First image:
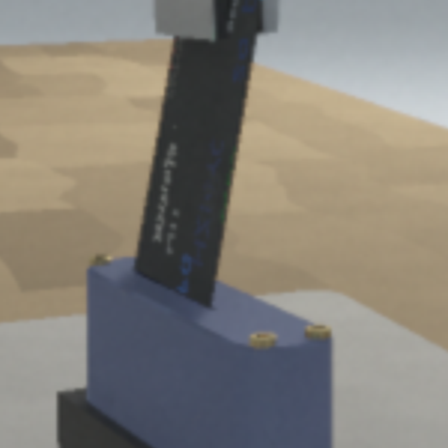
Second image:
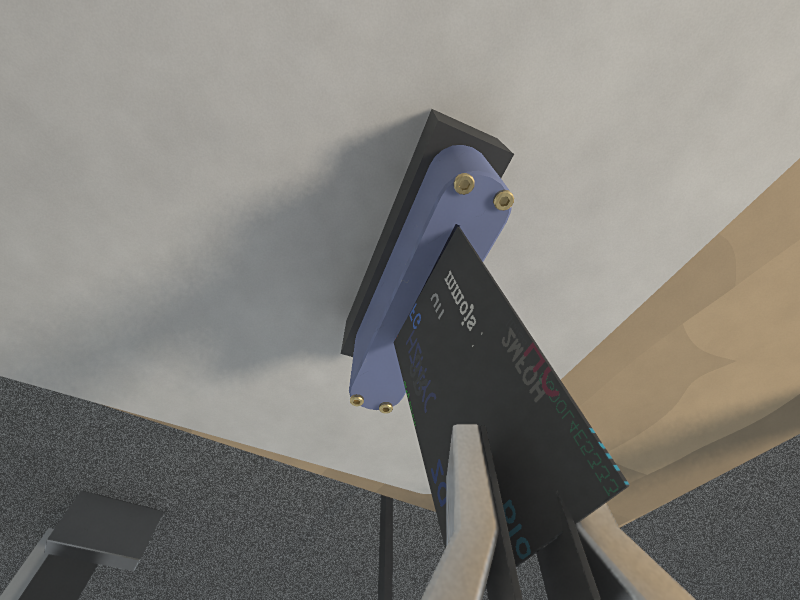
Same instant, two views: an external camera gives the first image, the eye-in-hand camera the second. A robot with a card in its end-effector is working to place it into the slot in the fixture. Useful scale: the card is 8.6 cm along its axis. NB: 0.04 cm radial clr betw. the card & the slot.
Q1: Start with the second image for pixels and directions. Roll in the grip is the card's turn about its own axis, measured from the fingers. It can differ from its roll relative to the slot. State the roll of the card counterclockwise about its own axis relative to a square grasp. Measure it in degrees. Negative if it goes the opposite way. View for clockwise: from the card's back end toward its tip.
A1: -24
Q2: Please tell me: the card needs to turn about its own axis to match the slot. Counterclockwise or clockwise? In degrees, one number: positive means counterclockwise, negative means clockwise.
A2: 2
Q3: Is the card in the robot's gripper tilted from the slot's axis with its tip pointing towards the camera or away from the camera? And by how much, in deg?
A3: Towards, 6 degrees
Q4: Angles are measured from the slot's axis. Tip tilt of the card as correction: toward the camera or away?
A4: As correction, the tip should be tilted 6° away from the camera.
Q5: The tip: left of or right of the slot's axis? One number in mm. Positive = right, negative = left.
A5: 0
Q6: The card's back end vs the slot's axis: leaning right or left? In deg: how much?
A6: Right, 9 degrees
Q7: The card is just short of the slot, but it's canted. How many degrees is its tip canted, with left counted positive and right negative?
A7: +9°
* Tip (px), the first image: [170, 288]
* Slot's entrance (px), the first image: [171, 288]
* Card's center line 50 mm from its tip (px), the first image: [203, 93]
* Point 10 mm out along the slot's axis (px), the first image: [171, 249]
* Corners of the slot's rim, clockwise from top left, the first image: [130, 270], [136, 269], [216, 308], [210, 309]
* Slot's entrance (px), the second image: [424, 290]
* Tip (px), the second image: [423, 290]
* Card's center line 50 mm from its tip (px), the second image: [467, 403]
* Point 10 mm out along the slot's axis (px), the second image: [426, 305]
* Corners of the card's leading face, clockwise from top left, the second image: [455, 229], [457, 230], [396, 340], [394, 339]
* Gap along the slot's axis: 0 mm
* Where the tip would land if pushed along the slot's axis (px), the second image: [423, 289]
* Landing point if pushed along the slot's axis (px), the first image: [170, 288]
